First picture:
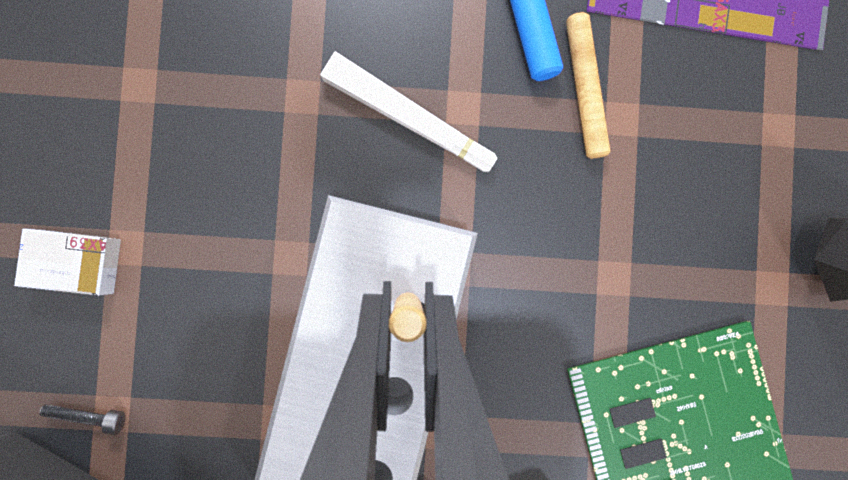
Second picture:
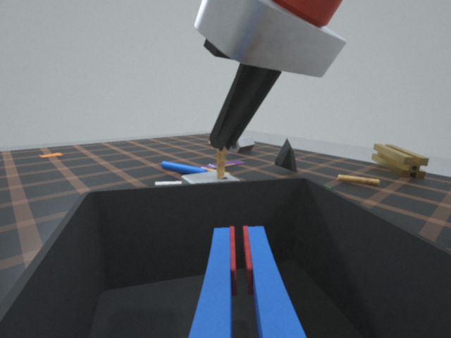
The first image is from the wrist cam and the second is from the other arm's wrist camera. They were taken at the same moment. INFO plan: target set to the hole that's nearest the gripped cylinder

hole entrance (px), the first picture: (415, 313)
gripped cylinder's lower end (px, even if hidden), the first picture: (407, 305)
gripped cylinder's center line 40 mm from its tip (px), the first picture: (407, 320)
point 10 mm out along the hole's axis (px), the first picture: (415, 317)
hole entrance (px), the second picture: (223, 178)
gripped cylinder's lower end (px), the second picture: (220, 177)
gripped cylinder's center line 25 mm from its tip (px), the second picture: (221, 152)
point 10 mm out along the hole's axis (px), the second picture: (224, 168)
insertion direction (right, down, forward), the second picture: [-0.03, 0.96, 0.27]
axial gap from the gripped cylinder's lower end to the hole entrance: 0.1 mm
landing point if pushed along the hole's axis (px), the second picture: (220, 177)
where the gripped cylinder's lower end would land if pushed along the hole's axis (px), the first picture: (407, 305)
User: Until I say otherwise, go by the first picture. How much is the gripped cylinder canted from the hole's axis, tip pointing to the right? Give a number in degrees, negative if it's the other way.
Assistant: 0.0
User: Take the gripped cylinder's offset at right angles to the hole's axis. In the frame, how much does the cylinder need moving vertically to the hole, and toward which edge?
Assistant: 2.4 mm, toward the bottom edge
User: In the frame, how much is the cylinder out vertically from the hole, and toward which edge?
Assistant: 2.4 mm, toward the top edge
